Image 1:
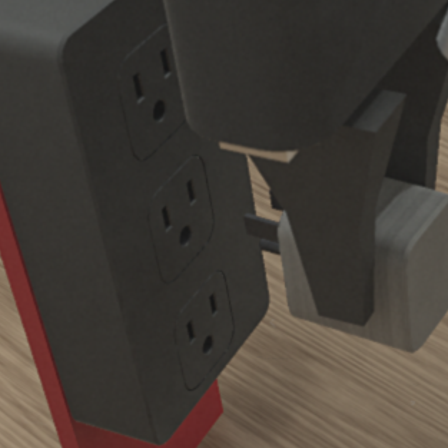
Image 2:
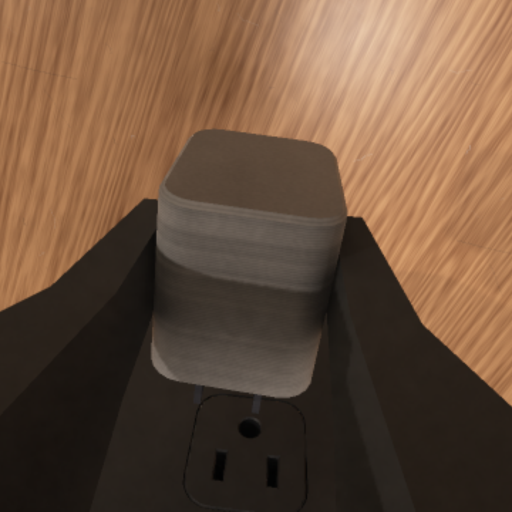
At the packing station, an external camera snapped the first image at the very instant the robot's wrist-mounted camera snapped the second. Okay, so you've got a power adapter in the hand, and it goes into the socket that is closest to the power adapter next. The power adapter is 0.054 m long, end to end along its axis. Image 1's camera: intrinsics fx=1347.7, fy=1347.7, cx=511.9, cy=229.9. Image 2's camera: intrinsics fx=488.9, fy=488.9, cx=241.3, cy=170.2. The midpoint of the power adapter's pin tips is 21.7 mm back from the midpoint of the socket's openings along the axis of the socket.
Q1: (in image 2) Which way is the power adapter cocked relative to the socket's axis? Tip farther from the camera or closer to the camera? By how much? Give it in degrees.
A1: 0°

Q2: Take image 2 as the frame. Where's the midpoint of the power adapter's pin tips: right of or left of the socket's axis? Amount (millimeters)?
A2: Left, 5.3 mm

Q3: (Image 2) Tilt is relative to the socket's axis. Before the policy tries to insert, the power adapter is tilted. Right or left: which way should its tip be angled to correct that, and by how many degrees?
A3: Right, 3 degrees

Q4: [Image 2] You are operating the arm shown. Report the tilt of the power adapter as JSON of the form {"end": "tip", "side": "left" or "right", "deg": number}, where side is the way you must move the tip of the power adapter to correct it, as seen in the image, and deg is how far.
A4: {"end": "tip", "side": "right", "deg": 3}

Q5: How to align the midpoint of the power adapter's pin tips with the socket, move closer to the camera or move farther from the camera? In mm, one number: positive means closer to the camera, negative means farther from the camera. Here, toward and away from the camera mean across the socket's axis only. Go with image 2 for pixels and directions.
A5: 0.4

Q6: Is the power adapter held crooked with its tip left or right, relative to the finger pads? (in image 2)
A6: Left

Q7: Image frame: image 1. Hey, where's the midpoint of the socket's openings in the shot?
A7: (182, 219)

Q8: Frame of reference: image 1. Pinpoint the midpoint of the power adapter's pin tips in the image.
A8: (260, 225)

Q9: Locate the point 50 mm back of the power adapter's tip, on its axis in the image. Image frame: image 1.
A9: (421, 271)

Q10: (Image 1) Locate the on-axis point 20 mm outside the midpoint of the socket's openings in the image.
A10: (245, 234)

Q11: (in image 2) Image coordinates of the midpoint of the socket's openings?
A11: (248, 448)

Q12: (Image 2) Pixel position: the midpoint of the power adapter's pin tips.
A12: (230, 379)

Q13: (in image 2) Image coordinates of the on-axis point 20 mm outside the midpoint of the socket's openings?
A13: (252, 388)

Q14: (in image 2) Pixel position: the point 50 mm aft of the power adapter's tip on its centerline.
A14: (256, 184)

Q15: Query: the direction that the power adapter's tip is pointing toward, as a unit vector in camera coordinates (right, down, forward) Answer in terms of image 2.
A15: [-0.11, 0.91, 0.40]

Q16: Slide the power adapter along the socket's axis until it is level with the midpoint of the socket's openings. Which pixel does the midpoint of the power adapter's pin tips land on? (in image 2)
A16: (226, 444)

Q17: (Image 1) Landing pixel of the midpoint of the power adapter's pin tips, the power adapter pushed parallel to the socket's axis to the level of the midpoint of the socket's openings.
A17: (192, 208)
